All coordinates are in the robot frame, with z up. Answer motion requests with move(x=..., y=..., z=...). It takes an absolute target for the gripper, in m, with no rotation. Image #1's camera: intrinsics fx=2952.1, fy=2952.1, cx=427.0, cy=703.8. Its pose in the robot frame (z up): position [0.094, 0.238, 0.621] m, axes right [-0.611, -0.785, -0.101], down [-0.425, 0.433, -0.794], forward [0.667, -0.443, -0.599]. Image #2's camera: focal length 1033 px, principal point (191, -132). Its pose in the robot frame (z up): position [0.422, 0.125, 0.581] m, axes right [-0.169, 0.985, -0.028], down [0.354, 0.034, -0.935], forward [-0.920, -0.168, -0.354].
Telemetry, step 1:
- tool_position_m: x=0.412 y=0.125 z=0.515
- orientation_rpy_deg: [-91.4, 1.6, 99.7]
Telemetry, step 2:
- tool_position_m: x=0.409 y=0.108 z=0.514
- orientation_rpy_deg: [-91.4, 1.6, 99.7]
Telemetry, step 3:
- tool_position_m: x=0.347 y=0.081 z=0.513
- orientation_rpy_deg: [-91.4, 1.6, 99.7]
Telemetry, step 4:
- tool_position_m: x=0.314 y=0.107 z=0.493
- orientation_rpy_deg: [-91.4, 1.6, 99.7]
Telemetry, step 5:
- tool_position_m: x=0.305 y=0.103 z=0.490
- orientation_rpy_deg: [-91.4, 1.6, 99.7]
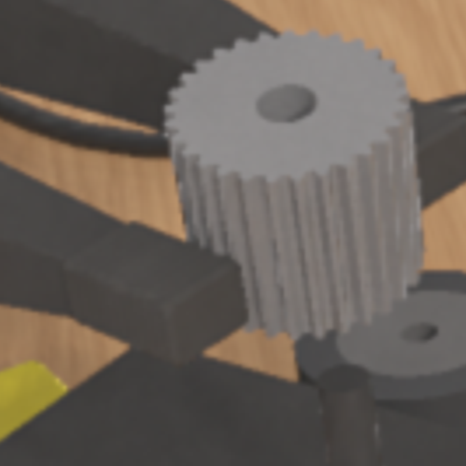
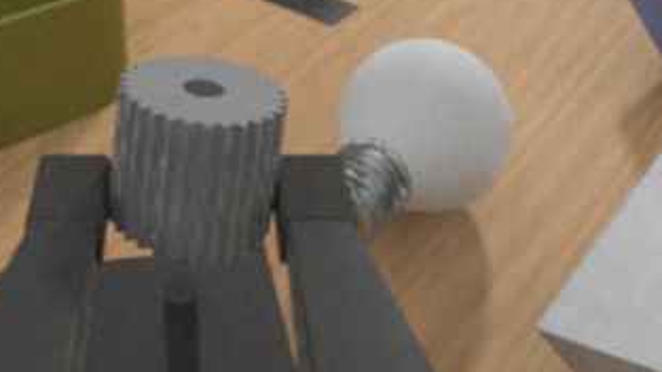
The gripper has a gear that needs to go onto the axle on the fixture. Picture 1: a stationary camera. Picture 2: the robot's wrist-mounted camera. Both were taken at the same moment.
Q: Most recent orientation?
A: [-91.4, 1.6, 99.7]

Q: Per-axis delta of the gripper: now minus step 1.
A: x=-0.107 y=-0.022 z=-0.025

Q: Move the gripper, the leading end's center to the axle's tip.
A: move(x=0.304, y=0.101, z=0.476)
